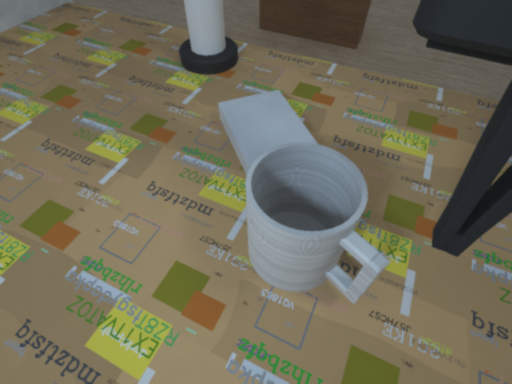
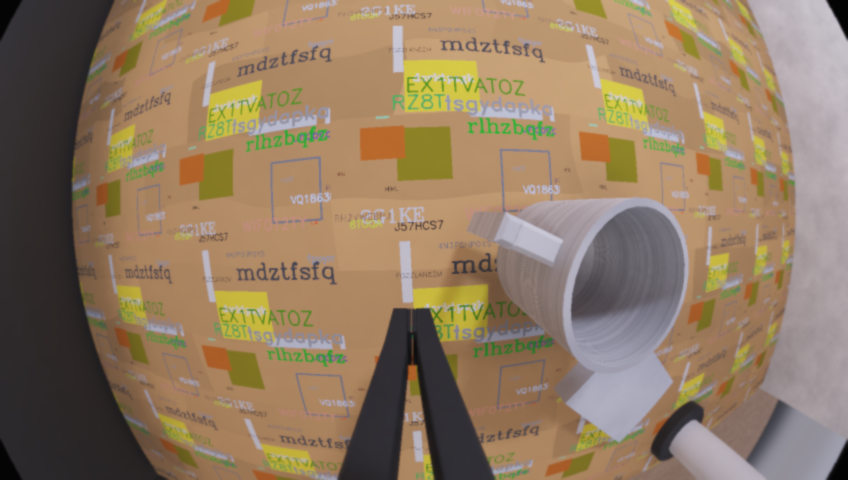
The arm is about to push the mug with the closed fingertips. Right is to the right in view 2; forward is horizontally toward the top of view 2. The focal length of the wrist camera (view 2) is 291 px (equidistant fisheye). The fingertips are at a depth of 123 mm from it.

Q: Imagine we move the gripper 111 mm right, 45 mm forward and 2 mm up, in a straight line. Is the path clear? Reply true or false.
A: false

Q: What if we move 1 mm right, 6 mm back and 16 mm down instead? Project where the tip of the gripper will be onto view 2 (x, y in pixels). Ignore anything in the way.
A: [413, 324]

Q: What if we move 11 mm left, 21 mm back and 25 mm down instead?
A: [391, 342]

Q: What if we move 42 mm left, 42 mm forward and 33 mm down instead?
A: [332, 225]

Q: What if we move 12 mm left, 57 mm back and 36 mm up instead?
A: [386, 475]

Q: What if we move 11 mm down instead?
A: [411, 316]

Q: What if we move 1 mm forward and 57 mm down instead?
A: [411, 288]

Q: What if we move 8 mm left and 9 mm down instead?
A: [394, 318]

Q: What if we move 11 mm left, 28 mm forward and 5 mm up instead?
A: [384, 265]
